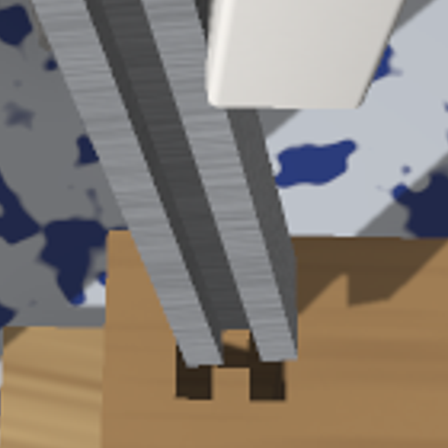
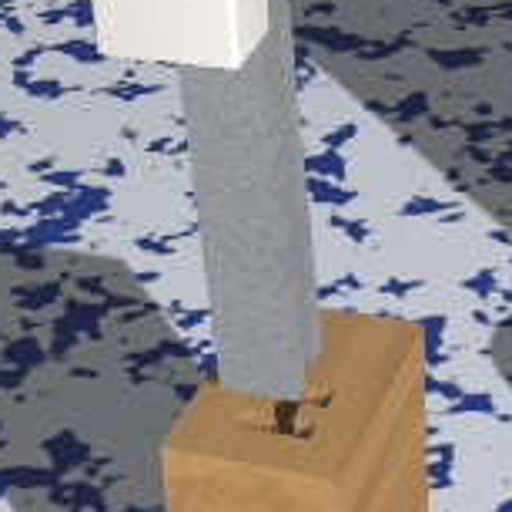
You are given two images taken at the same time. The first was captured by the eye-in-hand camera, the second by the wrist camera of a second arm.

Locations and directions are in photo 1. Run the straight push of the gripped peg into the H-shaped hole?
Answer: No. Tilt the gripped peg's top 9.1° right and 2.2° away from the camera, pivoting on its tip. Move the gripped peg 1 mm left and 2 mm towards the camera. Then push it straight in.
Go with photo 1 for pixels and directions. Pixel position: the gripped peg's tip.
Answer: (242, 313)
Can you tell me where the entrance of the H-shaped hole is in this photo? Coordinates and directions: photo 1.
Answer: (231, 348)
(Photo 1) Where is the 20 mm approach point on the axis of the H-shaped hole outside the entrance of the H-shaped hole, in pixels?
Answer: (240, 257)
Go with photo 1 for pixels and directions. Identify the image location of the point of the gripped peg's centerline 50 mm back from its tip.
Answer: (151, 44)
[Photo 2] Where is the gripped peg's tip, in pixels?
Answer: (272, 370)
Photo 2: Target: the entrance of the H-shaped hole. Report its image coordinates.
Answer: (283, 407)
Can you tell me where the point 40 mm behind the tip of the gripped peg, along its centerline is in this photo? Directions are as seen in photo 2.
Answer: (241, 108)
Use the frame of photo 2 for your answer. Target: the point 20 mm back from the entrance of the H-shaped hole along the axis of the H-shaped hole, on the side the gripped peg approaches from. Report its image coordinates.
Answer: (275, 267)
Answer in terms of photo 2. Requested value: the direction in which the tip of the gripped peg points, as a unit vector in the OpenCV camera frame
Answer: [0.12, 0.76, 0.64]
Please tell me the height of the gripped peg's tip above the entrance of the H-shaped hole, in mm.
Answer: 5 mm
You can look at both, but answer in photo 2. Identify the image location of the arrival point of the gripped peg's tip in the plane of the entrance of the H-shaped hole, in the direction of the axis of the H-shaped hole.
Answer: (274, 402)
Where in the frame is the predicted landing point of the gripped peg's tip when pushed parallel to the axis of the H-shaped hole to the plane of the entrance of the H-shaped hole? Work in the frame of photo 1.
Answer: (240, 333)
